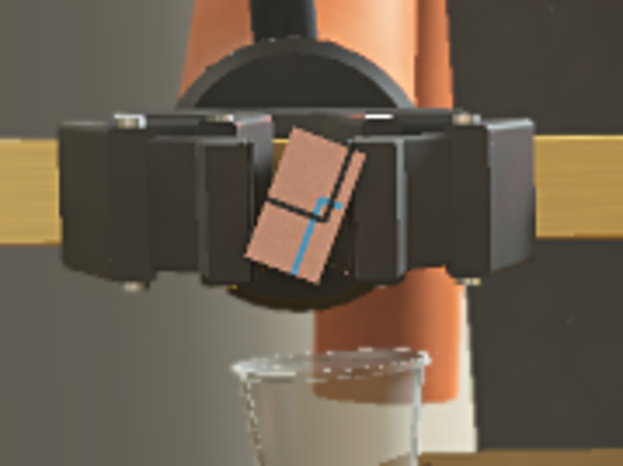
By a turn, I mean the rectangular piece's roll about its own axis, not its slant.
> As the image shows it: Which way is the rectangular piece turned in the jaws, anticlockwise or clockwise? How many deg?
Clockwise, 21.7°
